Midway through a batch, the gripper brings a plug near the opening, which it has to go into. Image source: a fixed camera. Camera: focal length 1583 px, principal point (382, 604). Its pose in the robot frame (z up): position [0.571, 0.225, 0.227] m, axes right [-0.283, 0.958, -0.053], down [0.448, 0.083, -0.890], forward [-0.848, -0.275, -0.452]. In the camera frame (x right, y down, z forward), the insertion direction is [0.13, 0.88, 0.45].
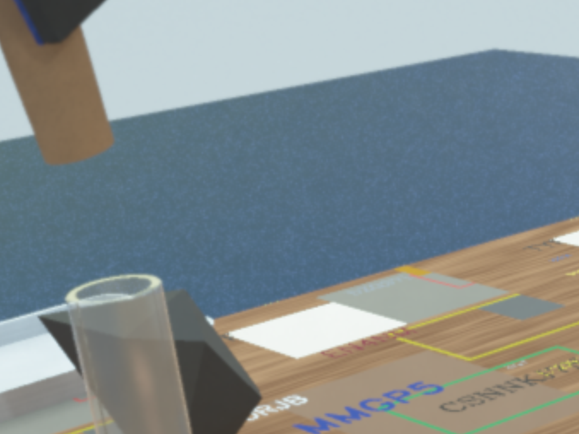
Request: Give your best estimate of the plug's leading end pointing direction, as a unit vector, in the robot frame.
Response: [-0.17, 0.13, -0.98]

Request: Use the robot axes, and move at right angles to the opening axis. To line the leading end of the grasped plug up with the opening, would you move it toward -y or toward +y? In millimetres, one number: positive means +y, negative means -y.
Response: 0.4
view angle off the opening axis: 75.7°
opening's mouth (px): (113, 288)

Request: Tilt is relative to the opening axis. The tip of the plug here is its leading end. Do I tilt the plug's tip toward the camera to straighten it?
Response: Yes.

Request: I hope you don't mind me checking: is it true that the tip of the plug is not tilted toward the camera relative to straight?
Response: Yes
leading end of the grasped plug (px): (79, 150)

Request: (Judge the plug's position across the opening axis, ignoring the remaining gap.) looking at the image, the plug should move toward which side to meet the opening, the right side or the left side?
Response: the right side

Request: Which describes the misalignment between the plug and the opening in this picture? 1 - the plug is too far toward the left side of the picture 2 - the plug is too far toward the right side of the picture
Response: 1
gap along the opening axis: 31.5 mm
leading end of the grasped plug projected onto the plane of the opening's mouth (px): (109, 290)

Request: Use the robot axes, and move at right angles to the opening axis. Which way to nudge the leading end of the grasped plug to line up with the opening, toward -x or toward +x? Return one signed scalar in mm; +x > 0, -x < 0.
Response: -1.4

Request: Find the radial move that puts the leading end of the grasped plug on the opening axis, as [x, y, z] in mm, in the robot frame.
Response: [-1.4, 0.4, 0.1]

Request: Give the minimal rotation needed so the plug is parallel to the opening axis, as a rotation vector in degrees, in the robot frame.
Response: [-3, -8, -1]
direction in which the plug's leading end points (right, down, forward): [0.22, 0.81, 0.55]
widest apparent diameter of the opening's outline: 79 px
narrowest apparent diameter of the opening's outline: 20 px

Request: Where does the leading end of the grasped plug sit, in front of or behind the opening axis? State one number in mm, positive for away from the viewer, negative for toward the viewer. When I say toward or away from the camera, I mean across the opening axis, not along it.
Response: -1.0
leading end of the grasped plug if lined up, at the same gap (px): (83, 148)
